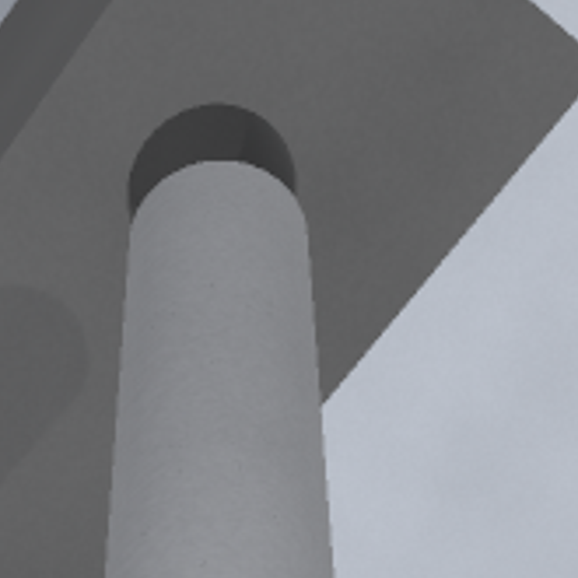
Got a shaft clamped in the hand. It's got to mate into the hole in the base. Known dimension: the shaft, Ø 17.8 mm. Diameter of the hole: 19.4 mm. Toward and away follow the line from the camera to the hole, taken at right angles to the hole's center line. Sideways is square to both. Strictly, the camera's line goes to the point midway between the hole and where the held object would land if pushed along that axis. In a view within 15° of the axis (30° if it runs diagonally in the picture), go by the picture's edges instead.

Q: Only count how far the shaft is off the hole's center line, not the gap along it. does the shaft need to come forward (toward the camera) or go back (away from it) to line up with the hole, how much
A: back, 3.7 mm
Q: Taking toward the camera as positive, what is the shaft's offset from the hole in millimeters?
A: 3.7 mm
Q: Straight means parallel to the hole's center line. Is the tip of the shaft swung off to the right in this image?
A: Yes.
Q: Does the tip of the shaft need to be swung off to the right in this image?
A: No.
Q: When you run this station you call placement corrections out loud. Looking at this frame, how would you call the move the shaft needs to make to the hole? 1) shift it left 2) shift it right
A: 2
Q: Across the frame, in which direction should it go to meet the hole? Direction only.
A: right
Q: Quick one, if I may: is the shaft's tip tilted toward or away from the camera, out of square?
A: Toward
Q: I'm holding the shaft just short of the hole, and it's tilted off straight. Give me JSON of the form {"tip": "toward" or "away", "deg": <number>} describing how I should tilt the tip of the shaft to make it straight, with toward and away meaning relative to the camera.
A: {"tip": "away", "deg": 6}
